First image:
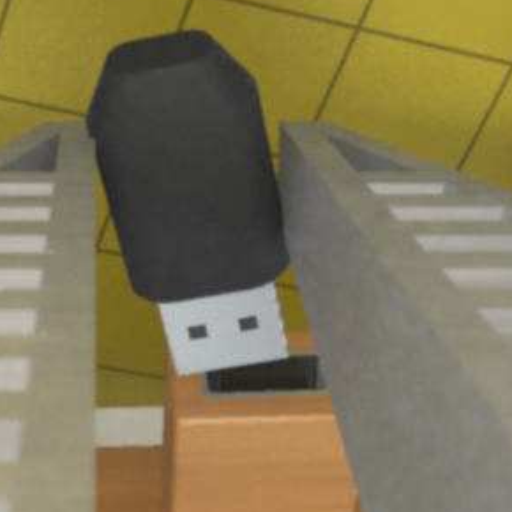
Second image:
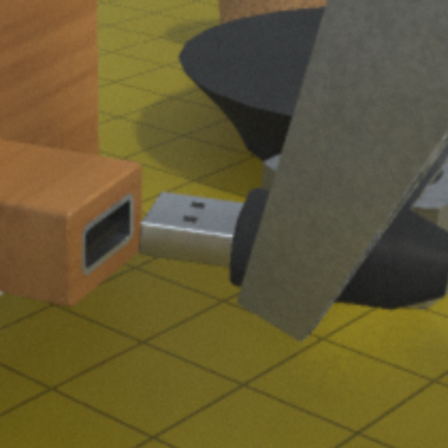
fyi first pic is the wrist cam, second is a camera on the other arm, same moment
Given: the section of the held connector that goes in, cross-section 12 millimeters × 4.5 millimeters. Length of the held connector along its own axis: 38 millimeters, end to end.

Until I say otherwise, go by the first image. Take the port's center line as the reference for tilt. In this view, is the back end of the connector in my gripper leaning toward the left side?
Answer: Yes

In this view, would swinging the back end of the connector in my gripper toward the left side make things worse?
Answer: Yes

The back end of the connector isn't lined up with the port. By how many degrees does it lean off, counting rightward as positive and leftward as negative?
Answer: -13°

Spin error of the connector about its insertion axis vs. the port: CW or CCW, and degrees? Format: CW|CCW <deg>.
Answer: CW 2

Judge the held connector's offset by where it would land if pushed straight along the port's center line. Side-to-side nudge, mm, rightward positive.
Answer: 4 mm

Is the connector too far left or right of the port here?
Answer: left

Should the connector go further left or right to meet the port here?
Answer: right

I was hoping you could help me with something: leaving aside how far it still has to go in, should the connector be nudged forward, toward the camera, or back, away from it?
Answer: back

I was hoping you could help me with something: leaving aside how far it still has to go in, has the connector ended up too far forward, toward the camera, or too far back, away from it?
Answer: forward
